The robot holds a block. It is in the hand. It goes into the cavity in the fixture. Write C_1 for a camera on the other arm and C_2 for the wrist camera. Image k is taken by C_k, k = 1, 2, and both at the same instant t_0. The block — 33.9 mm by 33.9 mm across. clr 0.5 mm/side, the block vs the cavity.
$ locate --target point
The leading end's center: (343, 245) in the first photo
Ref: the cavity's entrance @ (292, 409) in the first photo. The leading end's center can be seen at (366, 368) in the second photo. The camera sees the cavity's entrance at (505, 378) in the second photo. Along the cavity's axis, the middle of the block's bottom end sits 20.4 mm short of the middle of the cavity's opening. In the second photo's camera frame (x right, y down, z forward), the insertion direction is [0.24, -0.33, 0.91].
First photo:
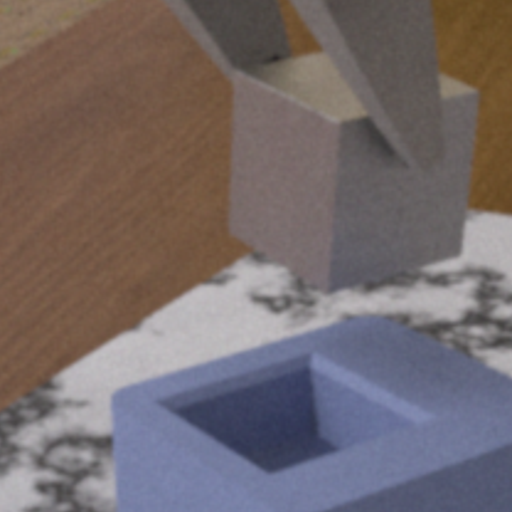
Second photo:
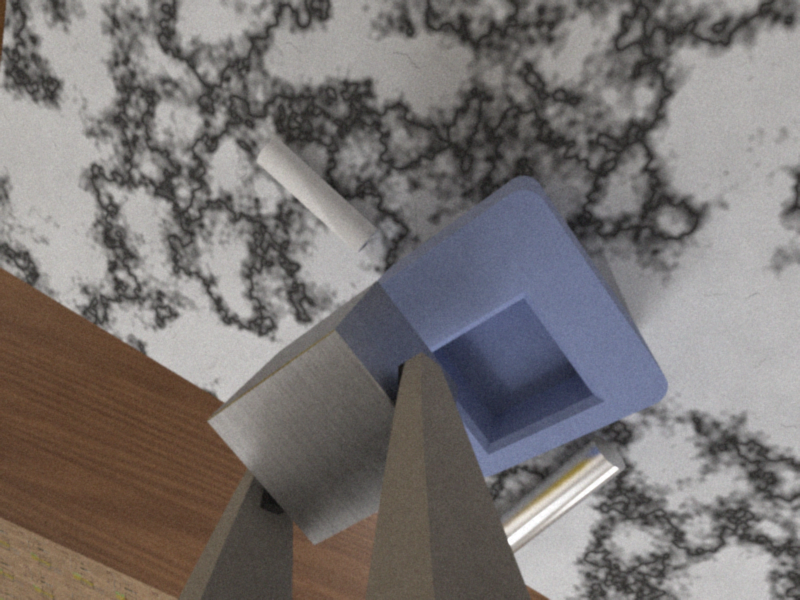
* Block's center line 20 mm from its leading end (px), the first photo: (350, 153)
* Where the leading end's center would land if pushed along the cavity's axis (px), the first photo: (343, 336)
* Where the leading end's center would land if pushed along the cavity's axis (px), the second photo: (387, 336)
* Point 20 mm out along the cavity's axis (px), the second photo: (502, 417)
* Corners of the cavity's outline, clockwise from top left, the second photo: (422, 360), (523, 300), (594, 398), (489, 447)
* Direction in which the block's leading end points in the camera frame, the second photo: [0.17, -0.28, 0.94]
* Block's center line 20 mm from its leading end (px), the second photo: (345, 406)
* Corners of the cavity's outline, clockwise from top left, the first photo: (167, 401), (310, 357), (421, 416), (272, 467)
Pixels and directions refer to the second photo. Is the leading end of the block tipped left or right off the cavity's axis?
Left
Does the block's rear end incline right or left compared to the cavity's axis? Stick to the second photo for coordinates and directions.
Right
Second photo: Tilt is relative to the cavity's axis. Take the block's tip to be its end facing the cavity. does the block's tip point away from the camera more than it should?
yes
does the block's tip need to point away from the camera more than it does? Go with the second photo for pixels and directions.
no
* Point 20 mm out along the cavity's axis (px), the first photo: (291, 312)
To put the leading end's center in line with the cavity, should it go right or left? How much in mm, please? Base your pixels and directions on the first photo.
10.2 mm left
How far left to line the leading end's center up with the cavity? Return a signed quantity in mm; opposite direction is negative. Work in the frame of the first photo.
10.2
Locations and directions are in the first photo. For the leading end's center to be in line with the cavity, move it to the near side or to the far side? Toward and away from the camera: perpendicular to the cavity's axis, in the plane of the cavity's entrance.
Near side
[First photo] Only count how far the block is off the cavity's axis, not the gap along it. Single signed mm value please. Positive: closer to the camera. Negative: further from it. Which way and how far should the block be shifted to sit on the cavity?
35.2
